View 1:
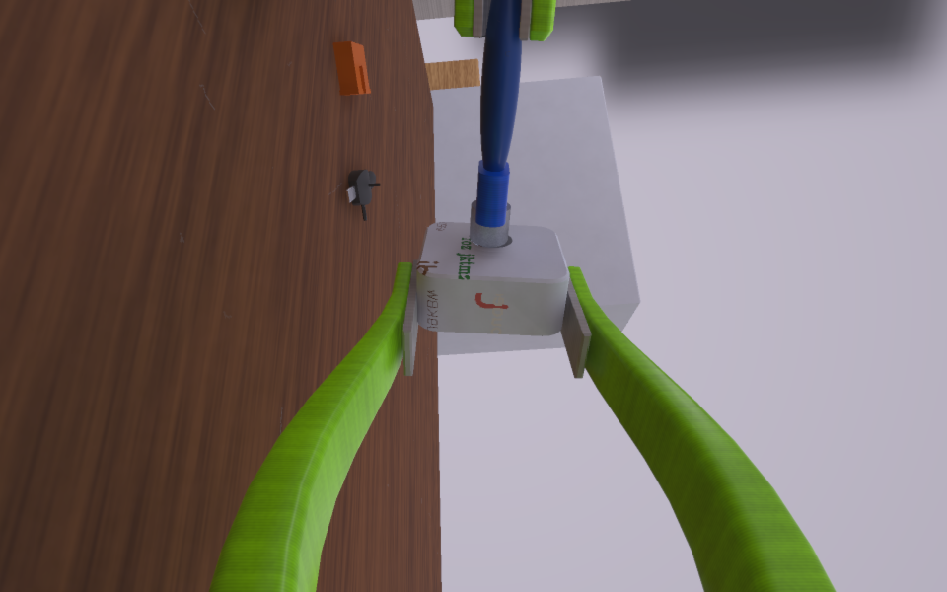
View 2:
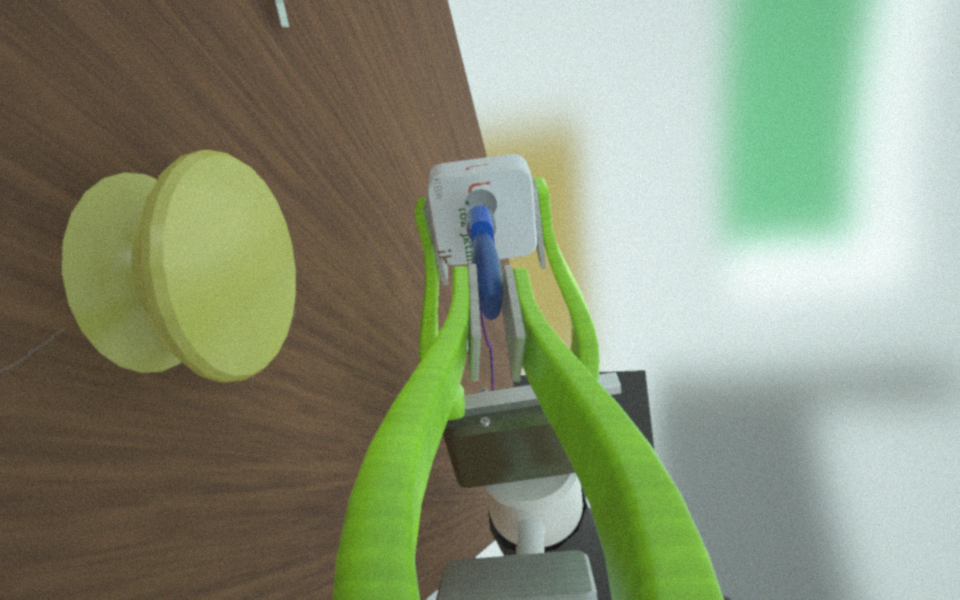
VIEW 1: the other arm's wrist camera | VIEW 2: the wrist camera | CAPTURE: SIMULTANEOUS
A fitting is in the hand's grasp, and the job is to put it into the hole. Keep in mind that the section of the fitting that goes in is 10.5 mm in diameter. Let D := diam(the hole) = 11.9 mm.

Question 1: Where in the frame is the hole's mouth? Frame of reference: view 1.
[491, 238]
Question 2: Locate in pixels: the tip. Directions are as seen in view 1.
[488, 239]
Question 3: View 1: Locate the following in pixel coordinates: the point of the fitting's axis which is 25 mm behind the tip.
[495, 145]
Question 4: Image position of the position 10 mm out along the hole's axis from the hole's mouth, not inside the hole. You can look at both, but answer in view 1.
[493, 204]
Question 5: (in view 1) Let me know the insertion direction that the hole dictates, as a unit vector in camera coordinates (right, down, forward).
[-0.04, 0.87, 0.49]
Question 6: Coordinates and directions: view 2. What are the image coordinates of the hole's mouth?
[480, 204]
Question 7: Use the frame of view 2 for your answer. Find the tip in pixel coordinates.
[480, 218]
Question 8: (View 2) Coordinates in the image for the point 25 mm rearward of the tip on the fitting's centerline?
[483, 249]
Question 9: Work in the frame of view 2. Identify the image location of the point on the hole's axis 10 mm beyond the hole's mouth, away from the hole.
[481, 215]
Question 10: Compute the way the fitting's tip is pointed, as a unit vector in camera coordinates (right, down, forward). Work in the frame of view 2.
[-0.05, -0.53, 0.84]
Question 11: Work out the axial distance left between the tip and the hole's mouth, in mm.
1.8
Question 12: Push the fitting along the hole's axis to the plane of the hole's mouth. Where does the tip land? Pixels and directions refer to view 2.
[479, 216]
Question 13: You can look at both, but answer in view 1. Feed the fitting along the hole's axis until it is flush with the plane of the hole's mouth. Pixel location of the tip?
[488, 245]
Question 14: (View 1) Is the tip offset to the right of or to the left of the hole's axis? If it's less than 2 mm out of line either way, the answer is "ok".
ok
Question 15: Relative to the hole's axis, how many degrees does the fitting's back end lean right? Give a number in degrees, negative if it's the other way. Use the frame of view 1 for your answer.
0.7
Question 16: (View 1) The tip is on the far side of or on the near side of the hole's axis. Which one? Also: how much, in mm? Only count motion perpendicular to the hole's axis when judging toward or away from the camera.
4.4 mm to the near side
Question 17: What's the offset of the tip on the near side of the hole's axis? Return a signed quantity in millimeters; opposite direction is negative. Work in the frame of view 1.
4.4
